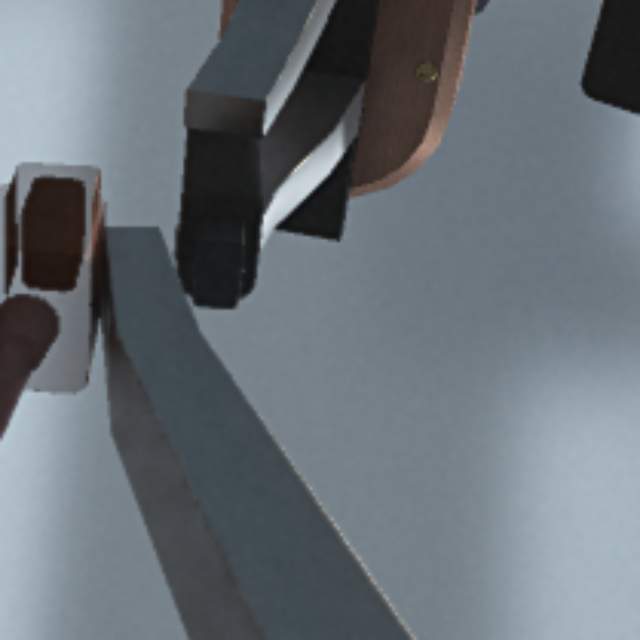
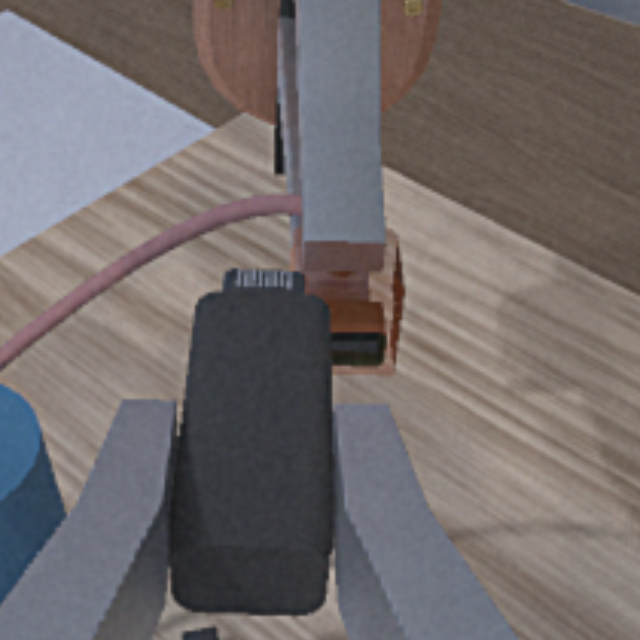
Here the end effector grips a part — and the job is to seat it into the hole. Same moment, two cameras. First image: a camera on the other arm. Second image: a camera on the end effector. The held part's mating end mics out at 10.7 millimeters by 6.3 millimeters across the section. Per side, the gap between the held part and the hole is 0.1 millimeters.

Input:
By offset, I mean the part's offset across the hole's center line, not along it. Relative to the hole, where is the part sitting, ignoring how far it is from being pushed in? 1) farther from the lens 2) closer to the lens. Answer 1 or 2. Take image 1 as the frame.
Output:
1
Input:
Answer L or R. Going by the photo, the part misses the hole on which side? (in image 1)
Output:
R
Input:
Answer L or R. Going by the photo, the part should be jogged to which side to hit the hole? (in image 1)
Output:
L
